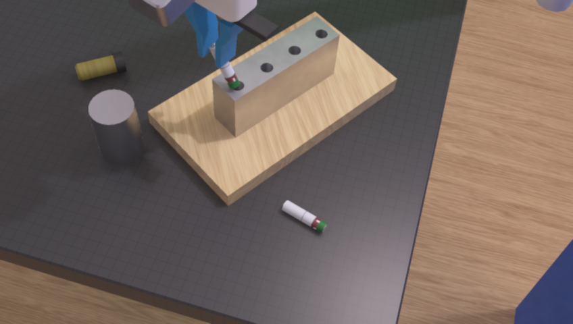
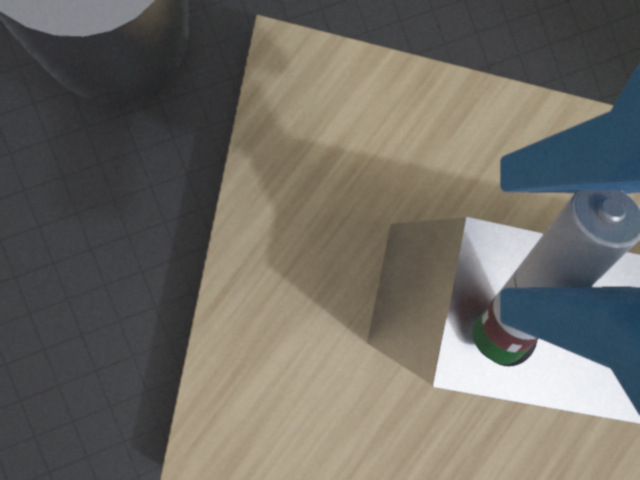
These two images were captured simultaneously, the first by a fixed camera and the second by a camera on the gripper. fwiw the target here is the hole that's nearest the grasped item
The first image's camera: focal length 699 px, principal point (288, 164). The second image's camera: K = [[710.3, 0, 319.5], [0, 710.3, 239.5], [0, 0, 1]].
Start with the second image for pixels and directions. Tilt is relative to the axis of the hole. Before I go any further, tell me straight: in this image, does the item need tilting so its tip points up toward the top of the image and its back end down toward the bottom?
Yes
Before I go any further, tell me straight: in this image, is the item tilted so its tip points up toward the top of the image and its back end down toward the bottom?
No
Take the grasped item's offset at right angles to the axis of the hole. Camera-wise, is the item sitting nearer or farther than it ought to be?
nearer
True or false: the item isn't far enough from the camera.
True
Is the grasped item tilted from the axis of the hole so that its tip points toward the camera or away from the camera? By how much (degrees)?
away, 11°
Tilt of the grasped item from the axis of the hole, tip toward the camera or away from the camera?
away
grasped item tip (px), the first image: (234, 85)
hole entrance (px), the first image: (237, 85)
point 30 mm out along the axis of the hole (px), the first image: (237, 63)
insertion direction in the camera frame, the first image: [-0.05, 0.56, 0.83]
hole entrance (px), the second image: (509, 336)
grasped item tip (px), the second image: (498, 338)
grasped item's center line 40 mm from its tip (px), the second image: (595, 228)
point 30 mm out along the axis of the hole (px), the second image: (592, 362)
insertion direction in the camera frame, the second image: [-0.16, 0.00, 0.99]
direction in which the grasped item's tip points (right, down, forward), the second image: [-0.13, 0.51, 0.85]
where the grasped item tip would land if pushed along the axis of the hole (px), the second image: (490, 335)
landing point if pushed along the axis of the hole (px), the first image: (234, 88)
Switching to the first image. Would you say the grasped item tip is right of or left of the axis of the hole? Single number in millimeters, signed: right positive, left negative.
-2.6
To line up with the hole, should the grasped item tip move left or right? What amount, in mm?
right, 2.6 mm
